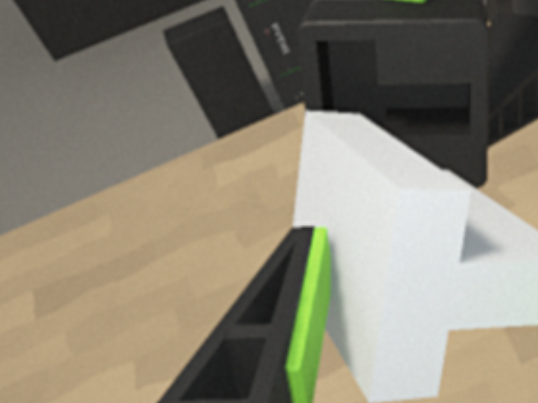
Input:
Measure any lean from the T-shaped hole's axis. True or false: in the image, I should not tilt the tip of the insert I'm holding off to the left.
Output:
True
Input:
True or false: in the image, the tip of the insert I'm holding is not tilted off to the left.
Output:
False
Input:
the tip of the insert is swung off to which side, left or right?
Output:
left
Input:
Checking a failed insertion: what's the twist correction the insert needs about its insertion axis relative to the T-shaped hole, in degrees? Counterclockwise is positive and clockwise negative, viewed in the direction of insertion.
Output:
13°
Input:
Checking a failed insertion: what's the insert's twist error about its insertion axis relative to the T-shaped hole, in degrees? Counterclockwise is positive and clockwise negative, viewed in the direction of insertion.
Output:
-13°
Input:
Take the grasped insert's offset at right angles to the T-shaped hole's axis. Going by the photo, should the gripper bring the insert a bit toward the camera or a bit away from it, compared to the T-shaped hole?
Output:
A bit toward the camera, 5.3 mm.
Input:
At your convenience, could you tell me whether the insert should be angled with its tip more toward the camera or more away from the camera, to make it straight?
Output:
Toward
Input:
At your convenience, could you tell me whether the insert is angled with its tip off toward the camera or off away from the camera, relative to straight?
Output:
Away
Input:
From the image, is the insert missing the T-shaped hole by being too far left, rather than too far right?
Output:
Yes
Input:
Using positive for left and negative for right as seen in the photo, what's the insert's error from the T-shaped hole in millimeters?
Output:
+1.8 mm
